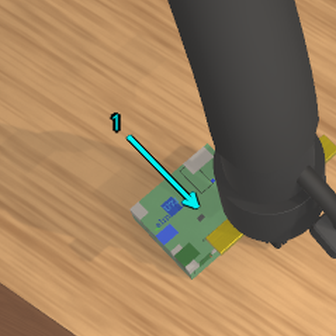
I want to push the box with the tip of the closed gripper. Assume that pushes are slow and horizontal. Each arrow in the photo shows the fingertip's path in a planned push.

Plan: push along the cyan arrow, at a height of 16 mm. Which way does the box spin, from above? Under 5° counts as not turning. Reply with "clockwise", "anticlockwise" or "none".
none
